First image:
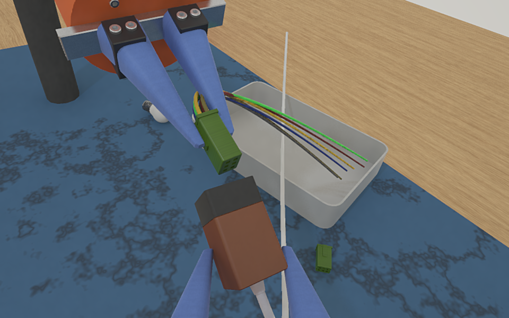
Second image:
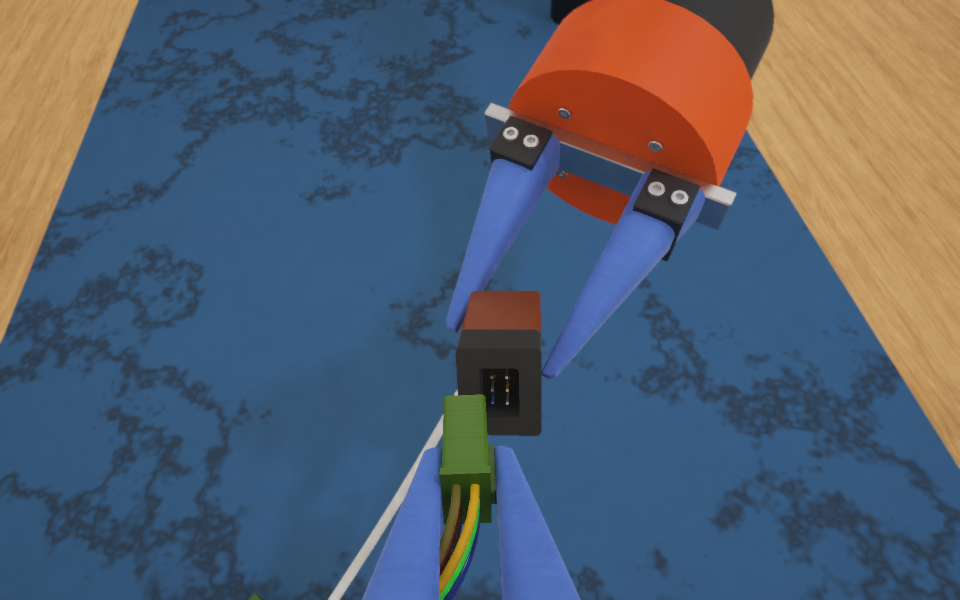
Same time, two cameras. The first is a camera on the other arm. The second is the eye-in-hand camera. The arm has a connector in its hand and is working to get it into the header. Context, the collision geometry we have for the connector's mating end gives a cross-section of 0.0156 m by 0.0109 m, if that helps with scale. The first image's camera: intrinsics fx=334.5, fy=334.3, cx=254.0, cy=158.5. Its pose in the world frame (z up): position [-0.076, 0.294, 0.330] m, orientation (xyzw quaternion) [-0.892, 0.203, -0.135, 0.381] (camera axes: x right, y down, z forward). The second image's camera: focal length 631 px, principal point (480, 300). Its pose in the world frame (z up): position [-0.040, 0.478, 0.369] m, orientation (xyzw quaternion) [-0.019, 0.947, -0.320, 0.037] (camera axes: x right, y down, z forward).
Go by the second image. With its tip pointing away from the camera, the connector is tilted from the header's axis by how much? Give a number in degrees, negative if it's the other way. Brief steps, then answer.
Tip at (465, 416)
20 mm back along its center line: (466, 474)
If it were straight, that would be at (457, 463)
The difference has a component of 10.4 px away from the camera
At about 3.39 px/mm, that's 10.4 / 3.39 = 3.1 mm
Its tail end leans asin(3.1 / 20) = 9° that way, so its tip points towards the camera
=> -9
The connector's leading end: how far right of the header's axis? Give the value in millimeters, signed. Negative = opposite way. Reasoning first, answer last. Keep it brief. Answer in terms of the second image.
Tip at (465, 416), header at (499, 393)
Gap along the axis ≈ 11.0 mm
Pushed straight in, it lands at (469, 394)
Its miss has a component of 29.2 px left
Scale that way ≈ 3.53 px/mm
Offset = 29.2 / 3.53 = 8.3 mm
=> -8.3
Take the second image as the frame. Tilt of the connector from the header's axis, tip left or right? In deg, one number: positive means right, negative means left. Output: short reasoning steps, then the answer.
Tip at (465, 416)
20 mm back along its center line: (466, 474)
If it were straight, that would be at (457, 463)
The difference has a component of 10.5 px right
At about 4.17 px/mm, that's 10.5 / 4.17 = 2.5 mm
Its tail end leans asin(2.5 / 20) = 7° that way, so its tip points left
=> -7
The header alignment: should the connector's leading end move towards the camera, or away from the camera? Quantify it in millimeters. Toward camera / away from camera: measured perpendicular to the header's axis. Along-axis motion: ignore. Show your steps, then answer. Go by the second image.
The second image: tip at (465, 416), header at (499, 393)
The first image: tip at (230, 164), header at (222, 190)
Let g be the gap along the axis, d the offset away from the second image's camera, and s the offset to the right in the second image
s ≈ -8.3 mm
In the second image it looks 7.1 mm out along the axis: 0.52 g + 0.85 d + 0.04 s = 7.1
In the first image it looks 10.4 mm out along the axis: 0.99 g - 0.15 d + 0.02 s = 10.4
Solving: g = 11.0 mm, d = 2.0 mm
=> Towards, 2.0 mm
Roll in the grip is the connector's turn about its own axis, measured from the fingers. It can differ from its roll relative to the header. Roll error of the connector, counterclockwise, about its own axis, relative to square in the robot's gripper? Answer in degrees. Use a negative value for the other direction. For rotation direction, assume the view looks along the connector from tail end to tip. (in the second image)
1
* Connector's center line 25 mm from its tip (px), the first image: (207, 125)
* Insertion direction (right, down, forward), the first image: [0.36, 0.91, -0.21]
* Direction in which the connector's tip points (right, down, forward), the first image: [0.50, 0.81, -0.31]
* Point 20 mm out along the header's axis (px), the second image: (495, 434)
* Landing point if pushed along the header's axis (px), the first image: (238, 185)
